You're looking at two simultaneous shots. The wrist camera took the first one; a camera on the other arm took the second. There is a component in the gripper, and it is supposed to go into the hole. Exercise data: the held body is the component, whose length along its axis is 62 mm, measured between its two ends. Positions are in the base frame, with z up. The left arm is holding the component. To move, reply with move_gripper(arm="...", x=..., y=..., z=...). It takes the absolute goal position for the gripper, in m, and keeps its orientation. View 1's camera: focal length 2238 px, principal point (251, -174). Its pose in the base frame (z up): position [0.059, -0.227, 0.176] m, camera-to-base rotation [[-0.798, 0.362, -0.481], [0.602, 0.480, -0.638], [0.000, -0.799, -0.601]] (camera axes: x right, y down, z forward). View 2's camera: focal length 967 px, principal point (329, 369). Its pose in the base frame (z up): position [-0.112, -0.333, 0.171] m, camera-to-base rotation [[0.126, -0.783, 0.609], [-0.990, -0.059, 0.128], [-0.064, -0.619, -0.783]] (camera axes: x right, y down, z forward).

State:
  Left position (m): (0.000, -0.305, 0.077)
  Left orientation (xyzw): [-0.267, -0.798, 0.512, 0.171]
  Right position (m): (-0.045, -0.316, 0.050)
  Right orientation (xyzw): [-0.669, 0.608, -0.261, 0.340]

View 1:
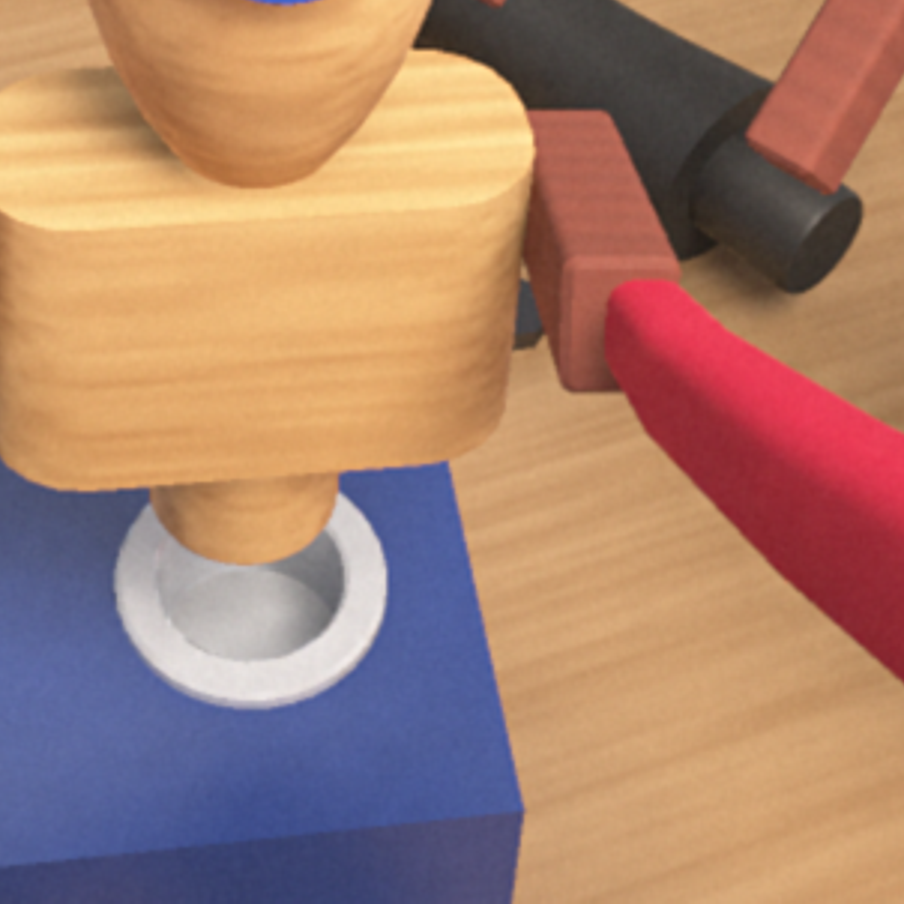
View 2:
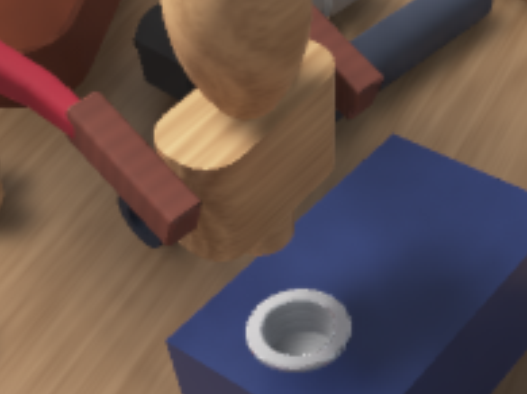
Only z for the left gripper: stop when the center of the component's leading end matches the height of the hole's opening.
move_gripper(arm="left", x=0.000, y=-0.305, z=0.058)
